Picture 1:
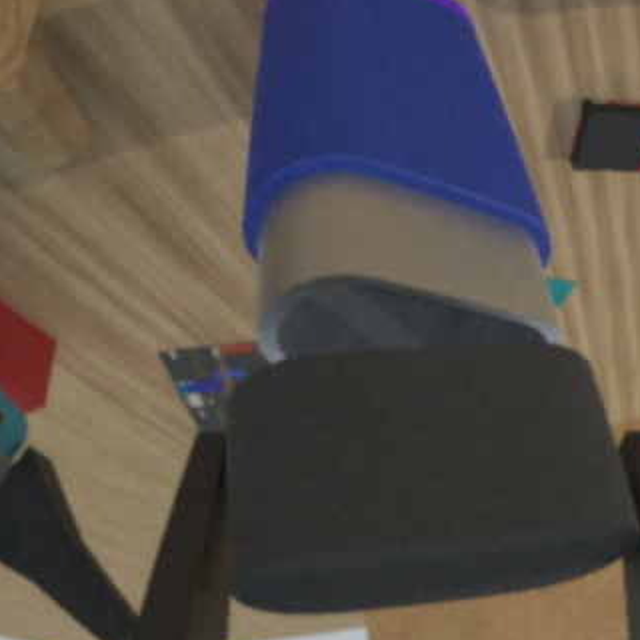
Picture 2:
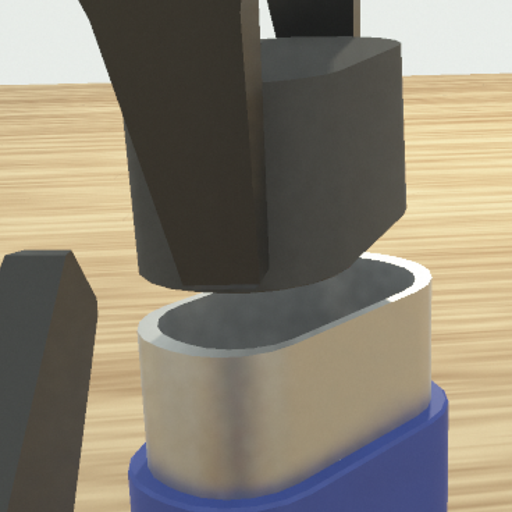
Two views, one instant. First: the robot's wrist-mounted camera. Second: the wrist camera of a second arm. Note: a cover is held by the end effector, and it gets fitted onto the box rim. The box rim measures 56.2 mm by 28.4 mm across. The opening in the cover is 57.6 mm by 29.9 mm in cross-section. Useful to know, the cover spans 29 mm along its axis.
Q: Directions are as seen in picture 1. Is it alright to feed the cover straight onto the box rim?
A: No. Roll the cover 23.0° clockwise, as seen from its tail end. Move the cover 0.0022 m to the right and 0.0009 m away from the viewer. Then guide it straight on.

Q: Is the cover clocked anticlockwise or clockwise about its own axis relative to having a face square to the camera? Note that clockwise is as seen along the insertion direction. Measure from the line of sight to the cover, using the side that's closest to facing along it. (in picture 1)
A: Clockwise

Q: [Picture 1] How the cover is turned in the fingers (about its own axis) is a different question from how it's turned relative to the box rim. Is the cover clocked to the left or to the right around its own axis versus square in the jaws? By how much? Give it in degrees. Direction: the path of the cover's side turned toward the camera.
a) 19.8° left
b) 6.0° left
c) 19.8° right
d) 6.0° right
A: d
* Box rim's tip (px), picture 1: (419, 348)
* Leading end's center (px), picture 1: (414, 404)
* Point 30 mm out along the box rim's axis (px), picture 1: (443, 513)
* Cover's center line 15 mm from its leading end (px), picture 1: (427, 489)
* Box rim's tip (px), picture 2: (293, 298)
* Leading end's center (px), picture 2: (283, 236)
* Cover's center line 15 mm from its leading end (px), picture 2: (277, 145)
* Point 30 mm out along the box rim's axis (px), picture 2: (287, 120)
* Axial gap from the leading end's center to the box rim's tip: 0.0114 m
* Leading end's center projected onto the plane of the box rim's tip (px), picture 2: (285, 302)
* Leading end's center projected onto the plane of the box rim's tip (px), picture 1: (406, 346)

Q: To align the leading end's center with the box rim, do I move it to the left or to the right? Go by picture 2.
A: Right

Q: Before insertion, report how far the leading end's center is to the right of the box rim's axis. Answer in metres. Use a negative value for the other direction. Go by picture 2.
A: -0.0013
